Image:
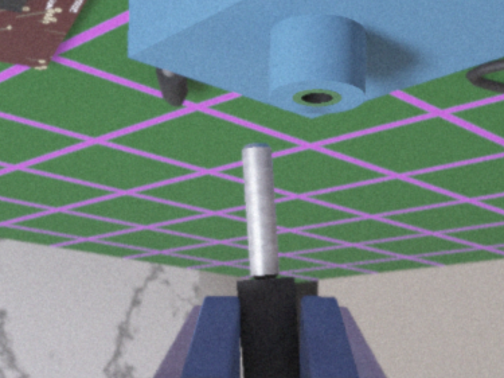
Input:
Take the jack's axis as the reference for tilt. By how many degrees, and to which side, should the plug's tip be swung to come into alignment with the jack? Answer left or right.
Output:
5 degrees, right

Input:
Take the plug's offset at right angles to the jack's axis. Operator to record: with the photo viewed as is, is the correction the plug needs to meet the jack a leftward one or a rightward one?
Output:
Rightward

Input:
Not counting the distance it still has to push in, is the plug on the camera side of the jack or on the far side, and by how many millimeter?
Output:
On the camera side, 2.1 mm.

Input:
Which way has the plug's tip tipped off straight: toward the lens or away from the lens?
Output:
Toward the lens, by 9°.
